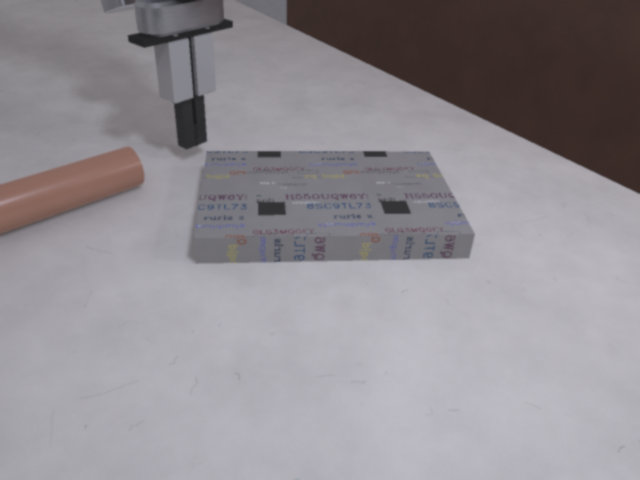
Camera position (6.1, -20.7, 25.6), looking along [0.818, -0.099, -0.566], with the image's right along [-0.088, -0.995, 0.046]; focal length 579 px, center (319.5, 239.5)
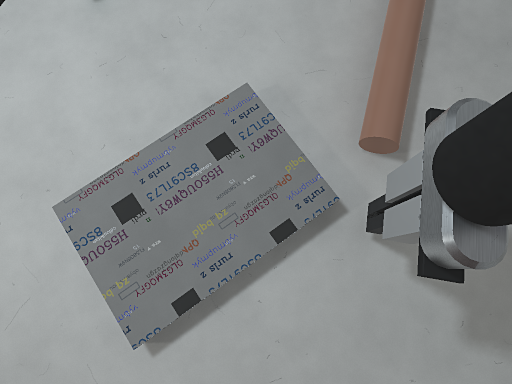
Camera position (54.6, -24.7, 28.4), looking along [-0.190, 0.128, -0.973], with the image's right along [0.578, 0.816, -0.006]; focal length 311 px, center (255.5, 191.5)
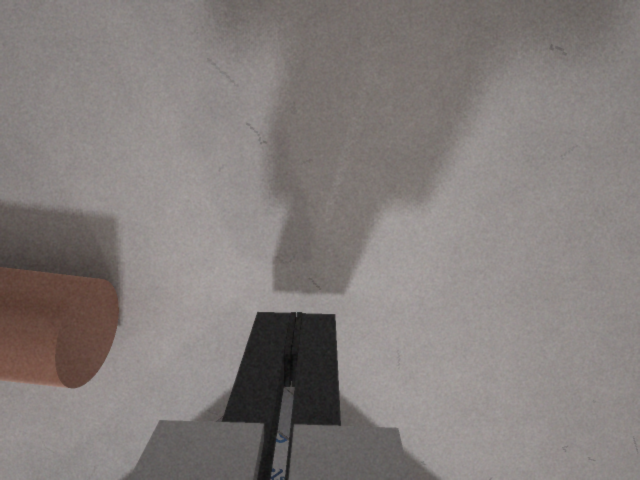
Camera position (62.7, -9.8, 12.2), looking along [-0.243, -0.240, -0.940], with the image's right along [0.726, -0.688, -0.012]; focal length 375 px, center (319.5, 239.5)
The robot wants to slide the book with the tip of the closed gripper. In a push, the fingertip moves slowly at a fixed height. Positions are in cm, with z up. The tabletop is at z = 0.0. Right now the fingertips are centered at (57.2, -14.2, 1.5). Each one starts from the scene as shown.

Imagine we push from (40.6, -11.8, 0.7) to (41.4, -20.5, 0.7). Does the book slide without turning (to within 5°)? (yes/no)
no

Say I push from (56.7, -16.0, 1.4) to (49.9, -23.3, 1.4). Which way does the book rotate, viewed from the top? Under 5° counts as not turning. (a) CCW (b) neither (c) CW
a

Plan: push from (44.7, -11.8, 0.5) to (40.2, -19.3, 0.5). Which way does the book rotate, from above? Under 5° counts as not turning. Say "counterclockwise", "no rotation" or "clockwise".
counterclockwise
